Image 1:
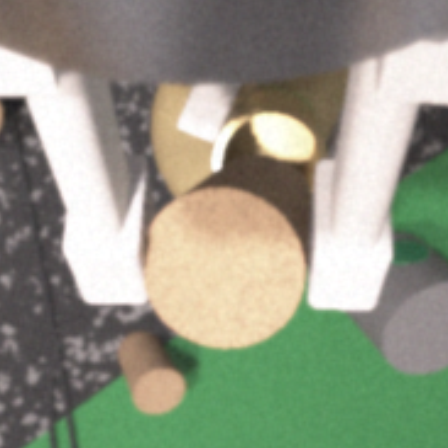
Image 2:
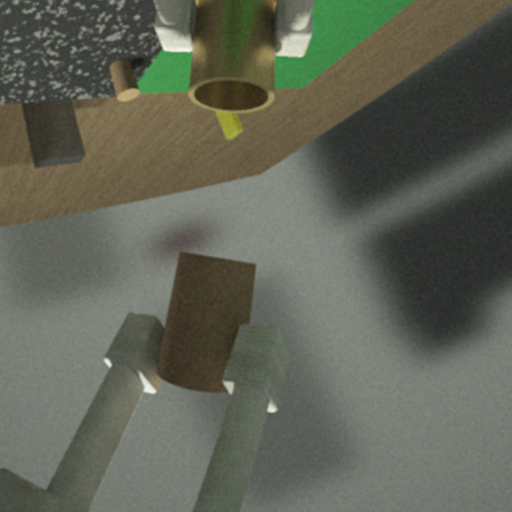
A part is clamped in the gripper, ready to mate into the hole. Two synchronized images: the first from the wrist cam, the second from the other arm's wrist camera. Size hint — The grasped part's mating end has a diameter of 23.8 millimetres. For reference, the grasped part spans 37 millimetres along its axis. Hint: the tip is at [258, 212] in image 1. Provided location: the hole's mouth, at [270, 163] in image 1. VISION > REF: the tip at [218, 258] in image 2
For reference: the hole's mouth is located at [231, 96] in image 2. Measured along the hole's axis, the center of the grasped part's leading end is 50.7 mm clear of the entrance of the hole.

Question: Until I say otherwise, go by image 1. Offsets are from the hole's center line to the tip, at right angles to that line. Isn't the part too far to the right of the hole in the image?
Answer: No

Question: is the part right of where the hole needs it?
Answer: no

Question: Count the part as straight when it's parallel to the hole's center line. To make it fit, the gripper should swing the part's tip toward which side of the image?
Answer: Left

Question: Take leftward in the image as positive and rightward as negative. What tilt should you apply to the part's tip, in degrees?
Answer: 8°
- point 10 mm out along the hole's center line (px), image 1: [270, 171]
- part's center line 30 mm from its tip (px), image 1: [229, 256]
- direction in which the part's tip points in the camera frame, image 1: [0.11, -0.46, 0.88]
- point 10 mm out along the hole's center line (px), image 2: [229, 125]
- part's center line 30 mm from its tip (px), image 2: [202, 356]
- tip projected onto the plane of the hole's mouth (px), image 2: [224, 97]
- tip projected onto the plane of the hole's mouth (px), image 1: [261, 163]
